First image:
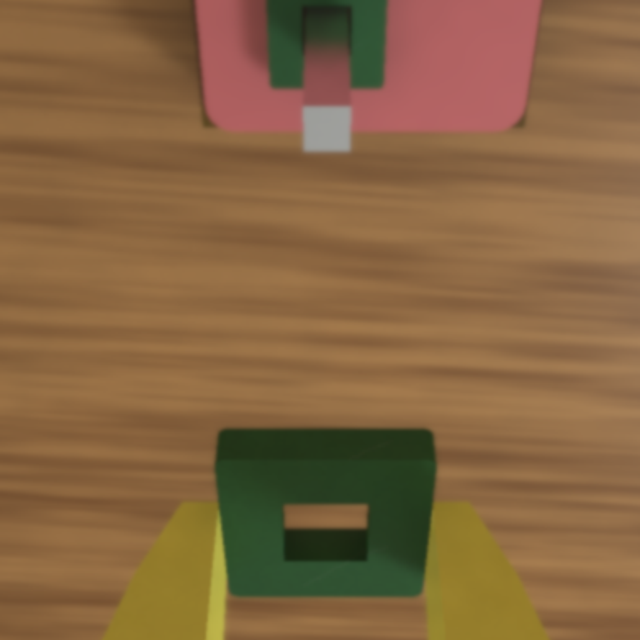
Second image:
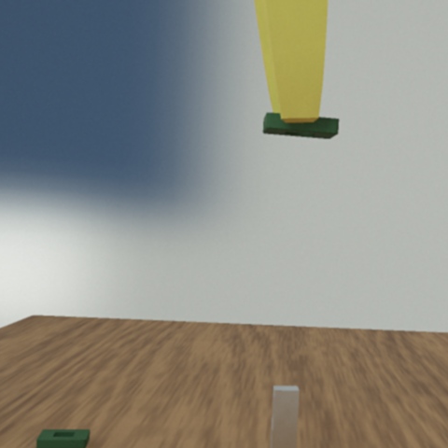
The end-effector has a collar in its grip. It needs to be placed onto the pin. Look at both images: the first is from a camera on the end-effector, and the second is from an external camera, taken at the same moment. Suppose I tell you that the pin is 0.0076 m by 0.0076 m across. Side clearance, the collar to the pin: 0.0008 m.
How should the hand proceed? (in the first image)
It's lined up and straight, so guide it straight on.
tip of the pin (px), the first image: [326, 129]
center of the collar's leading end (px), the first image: [325, 500]
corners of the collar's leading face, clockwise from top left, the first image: [216, 426], [434, 426], [419, 564], [231, 564]
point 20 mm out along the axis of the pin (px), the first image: [327, 196]
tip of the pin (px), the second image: [286, 388]
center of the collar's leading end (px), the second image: [299, 134]
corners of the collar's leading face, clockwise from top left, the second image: [266, 128], [338, 134], [330, 139], [262, 133]
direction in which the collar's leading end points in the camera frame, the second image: [-0.06, 1.00, 0.04]
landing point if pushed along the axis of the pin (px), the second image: [285, 388]
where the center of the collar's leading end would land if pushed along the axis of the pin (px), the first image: [325, 130]
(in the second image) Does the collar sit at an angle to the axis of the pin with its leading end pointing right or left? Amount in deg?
0.0°
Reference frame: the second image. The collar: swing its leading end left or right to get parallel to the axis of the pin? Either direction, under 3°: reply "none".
none
